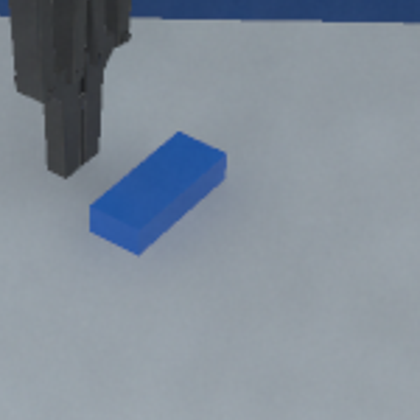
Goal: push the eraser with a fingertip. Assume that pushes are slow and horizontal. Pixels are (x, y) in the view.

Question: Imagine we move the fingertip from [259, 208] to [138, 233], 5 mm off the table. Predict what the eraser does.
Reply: It slides, and turns clockwise by about 15° (seen from above).
